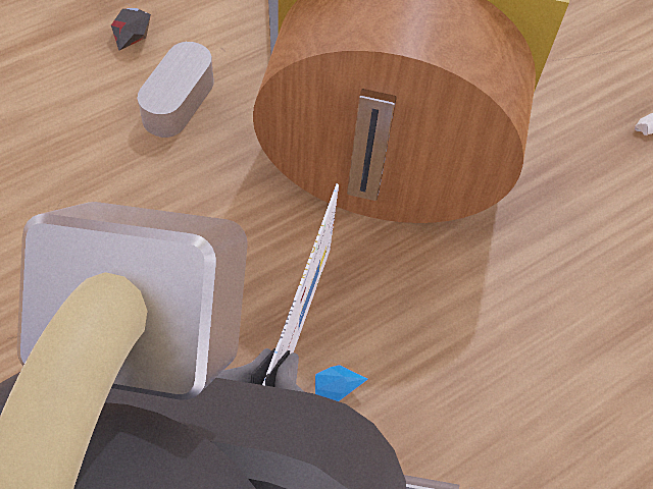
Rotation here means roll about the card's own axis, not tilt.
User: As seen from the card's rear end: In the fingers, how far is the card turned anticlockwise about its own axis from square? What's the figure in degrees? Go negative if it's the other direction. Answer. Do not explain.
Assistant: -8

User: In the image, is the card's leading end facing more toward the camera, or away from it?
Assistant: Away

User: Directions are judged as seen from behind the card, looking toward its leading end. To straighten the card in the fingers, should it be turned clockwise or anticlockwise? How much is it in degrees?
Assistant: 8° anticlockwise

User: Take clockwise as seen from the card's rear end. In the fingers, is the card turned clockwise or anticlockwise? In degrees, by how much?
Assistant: 8° clockwise

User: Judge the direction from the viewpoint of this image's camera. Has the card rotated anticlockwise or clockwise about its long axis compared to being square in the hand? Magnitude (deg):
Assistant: 8° clockwise
